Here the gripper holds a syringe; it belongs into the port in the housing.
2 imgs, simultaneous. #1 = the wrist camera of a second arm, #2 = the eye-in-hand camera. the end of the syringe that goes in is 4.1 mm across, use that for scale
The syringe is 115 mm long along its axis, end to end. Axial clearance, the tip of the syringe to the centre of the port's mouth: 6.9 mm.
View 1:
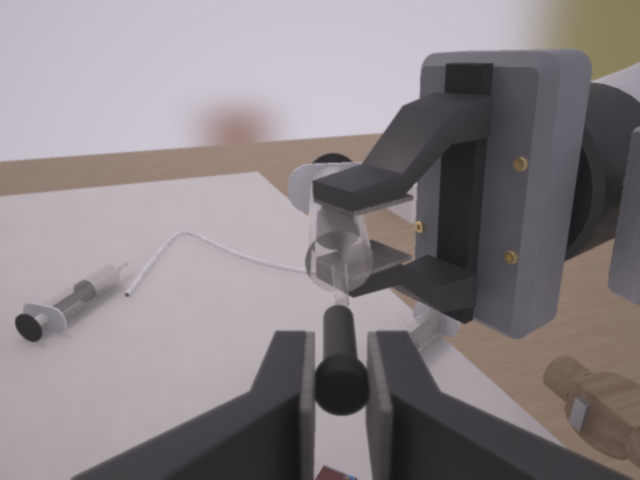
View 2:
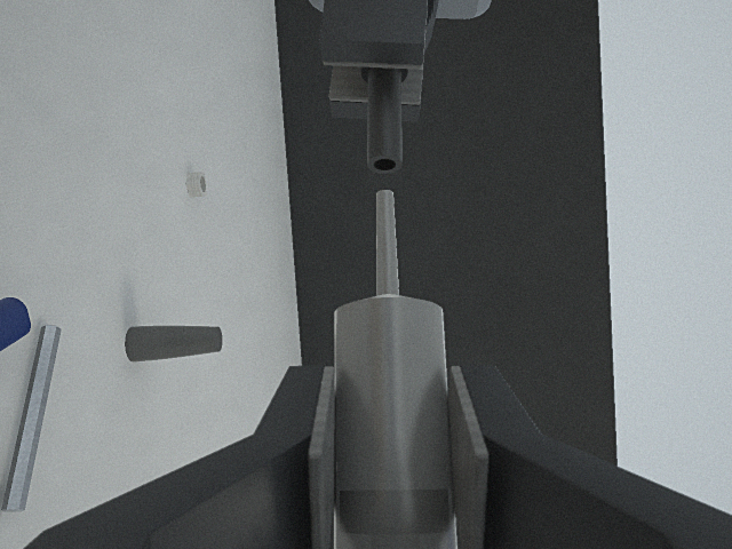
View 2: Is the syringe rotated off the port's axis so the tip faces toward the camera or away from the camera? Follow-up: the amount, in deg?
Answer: 0°
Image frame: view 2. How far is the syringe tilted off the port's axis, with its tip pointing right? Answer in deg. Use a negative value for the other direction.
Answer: -1
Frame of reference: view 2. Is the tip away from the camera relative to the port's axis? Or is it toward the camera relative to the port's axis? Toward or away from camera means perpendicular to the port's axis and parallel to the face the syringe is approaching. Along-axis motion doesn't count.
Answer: toward
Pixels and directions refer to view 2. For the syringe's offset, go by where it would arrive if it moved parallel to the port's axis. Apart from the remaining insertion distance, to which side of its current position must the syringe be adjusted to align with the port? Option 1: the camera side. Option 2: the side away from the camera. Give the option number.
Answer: 2
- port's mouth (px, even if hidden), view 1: (338, 318)
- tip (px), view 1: (342, 303)
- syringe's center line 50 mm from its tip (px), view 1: (336, 229)
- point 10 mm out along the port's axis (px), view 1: (337, 298)
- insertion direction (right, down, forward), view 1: [-0.02, 0.35, -0.94]
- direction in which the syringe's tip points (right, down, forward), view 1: [-0.01, 0.37, -0.93]
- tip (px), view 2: (385, 193)
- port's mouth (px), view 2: (384, 164)
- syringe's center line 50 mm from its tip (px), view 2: (392, 468)
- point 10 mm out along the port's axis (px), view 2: (384, 210)
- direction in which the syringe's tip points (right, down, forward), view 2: [-0.01, -0.94, 0.34]
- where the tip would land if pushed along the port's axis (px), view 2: (384, 162)
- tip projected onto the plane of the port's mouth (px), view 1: (342, 318)
